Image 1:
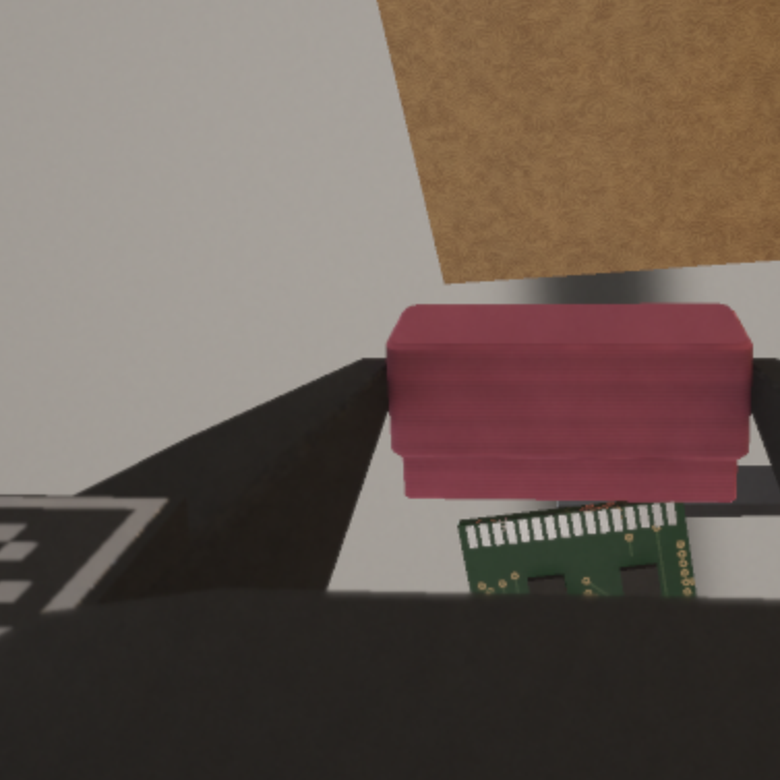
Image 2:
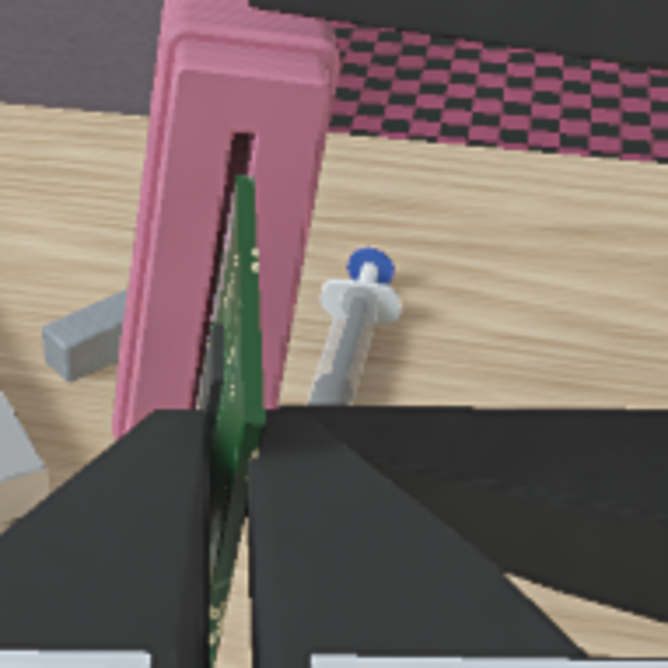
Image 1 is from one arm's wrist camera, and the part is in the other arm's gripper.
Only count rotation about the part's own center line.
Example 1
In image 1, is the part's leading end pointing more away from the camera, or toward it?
Toward

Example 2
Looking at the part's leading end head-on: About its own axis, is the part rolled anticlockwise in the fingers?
Yes
